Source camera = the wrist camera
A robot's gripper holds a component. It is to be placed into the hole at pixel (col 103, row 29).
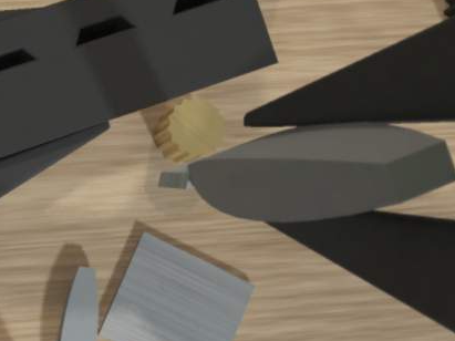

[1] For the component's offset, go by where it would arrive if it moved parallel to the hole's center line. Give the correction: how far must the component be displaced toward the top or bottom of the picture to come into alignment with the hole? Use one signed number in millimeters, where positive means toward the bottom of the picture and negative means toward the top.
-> -30.9 mm
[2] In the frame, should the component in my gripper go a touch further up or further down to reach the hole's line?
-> up
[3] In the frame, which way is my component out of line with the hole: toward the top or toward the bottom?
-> bottom
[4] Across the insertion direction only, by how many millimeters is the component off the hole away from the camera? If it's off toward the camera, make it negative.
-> +3.7 mm
